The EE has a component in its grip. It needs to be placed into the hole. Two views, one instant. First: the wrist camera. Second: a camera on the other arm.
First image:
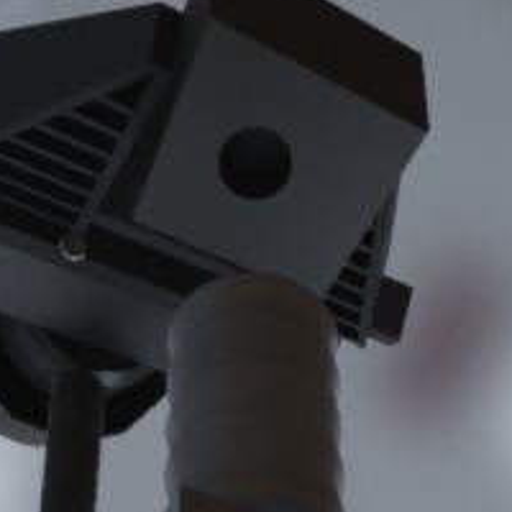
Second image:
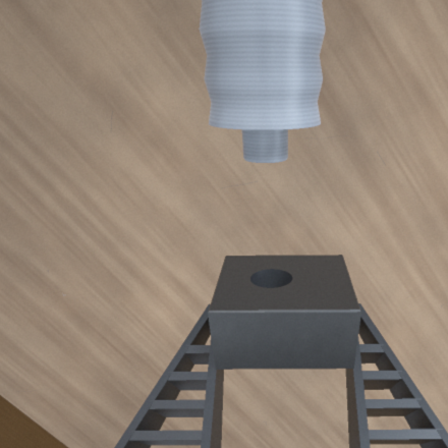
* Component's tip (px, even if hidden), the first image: [251, 309]
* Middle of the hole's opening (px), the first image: [255, 164]
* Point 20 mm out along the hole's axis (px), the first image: [255, 269]
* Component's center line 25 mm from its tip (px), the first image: [254, 463]
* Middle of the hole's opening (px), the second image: [271, 278]
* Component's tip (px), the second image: [265, 158]
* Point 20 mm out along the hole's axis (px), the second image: [269, 194]
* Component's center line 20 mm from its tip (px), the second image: [262, 34]
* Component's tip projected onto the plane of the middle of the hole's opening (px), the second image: [269, 278]
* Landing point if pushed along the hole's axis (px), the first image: [251, 164]
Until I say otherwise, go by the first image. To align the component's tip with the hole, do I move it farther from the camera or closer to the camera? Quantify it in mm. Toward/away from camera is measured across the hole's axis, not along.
0.0 mm
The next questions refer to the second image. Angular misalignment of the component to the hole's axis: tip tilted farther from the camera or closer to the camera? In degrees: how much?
0°
